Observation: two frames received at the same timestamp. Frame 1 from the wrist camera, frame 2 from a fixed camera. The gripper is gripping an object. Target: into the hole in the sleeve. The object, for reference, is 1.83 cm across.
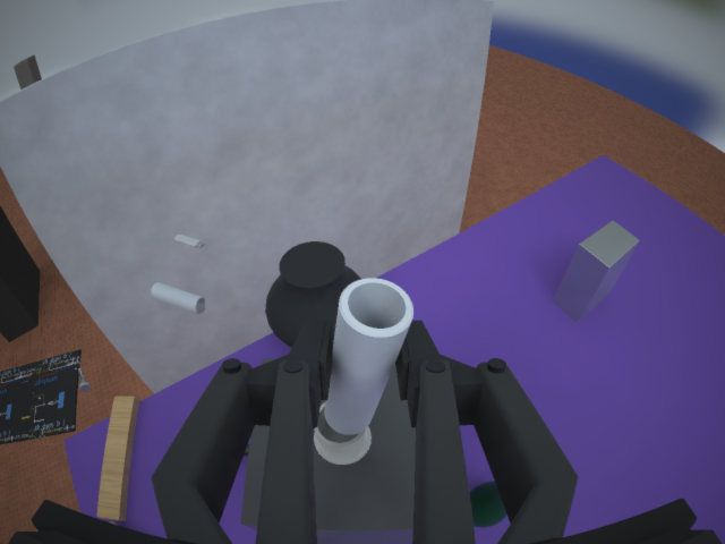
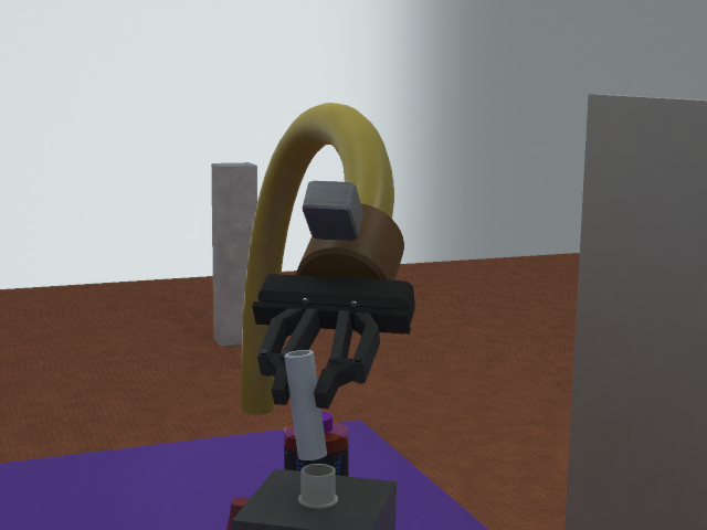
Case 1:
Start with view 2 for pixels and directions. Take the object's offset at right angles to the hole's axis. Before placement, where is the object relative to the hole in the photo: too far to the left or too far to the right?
It's too far to the left.
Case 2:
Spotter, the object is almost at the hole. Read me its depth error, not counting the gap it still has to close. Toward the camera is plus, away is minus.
-1.1 mm
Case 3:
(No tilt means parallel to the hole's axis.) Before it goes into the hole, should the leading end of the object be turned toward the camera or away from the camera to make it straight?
away
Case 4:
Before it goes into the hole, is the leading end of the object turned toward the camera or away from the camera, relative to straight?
toward
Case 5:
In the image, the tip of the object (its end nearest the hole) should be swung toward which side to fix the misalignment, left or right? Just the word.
left
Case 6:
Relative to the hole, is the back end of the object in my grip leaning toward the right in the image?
No
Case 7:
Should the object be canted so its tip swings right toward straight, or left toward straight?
Left
